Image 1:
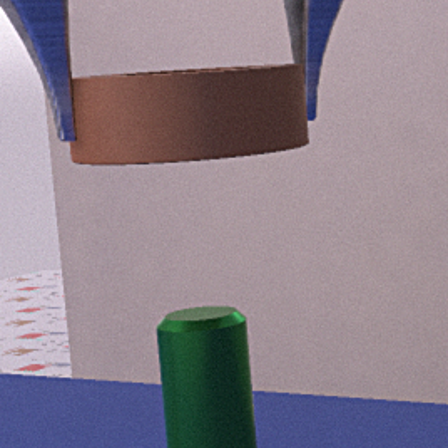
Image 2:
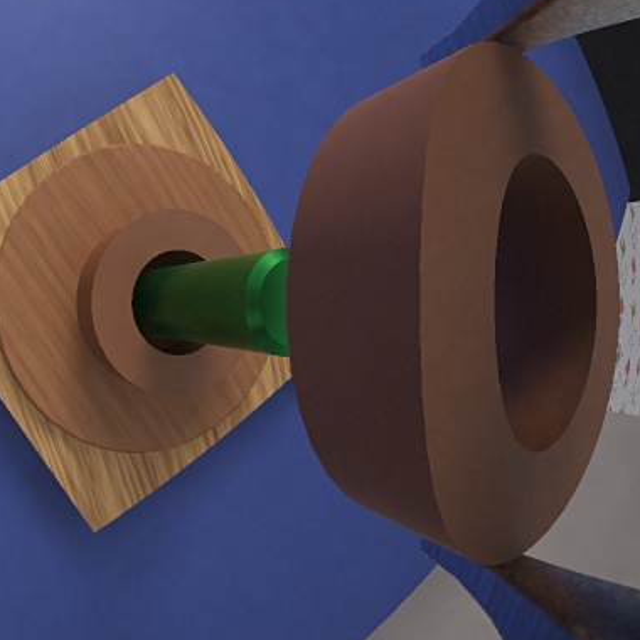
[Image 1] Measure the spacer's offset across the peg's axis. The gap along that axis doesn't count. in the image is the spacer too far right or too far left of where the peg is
too far right
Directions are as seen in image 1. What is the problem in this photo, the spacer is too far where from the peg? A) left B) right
B
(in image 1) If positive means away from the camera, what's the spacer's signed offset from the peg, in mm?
-3.2 mm
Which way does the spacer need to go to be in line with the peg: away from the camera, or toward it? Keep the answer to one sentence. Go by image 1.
It needs to go away from the camera.
